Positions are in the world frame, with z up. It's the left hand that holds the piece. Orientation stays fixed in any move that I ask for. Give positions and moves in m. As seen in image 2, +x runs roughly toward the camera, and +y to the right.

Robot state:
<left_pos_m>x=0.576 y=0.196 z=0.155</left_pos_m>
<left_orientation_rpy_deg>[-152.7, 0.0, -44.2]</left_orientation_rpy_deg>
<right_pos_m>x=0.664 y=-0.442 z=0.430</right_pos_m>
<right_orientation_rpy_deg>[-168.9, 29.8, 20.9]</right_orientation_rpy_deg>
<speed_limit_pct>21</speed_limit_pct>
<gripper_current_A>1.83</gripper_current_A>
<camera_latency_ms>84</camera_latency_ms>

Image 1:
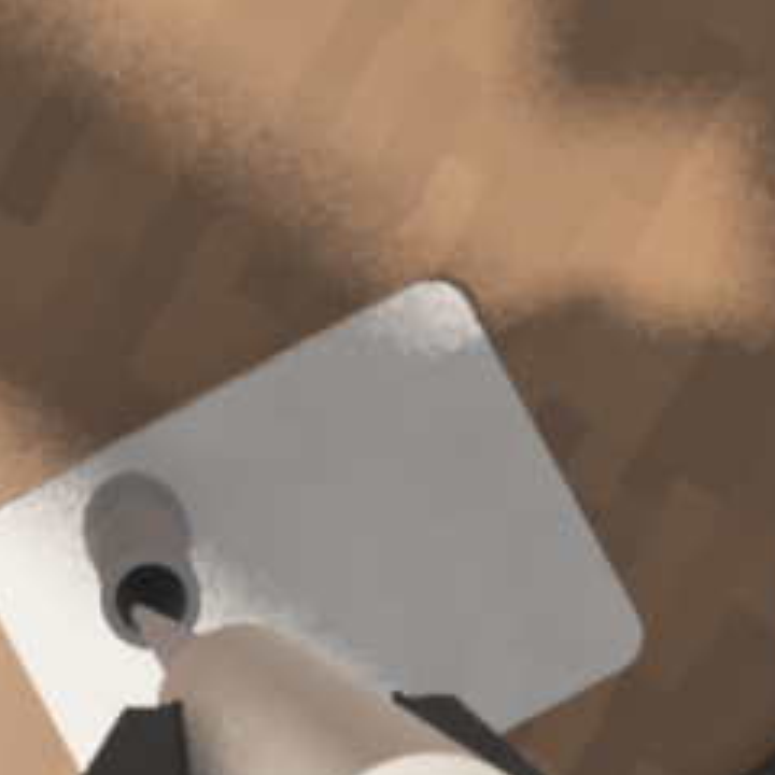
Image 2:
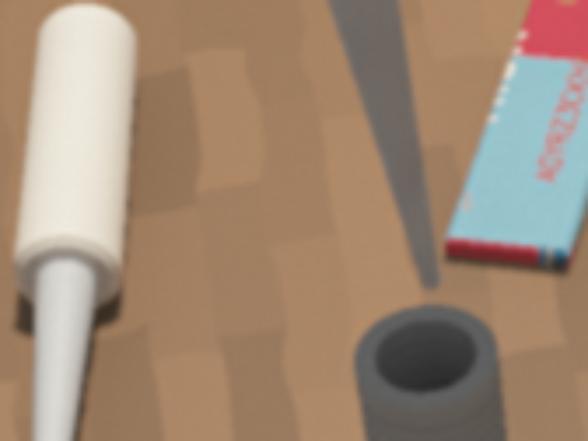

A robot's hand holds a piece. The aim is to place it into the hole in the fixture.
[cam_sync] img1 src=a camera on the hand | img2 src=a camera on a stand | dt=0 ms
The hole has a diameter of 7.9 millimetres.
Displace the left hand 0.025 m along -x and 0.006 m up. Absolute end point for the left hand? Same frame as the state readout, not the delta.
x=0.551 y=0.196 z=0.161
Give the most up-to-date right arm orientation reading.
[-168.9, 29.8, 20.9]
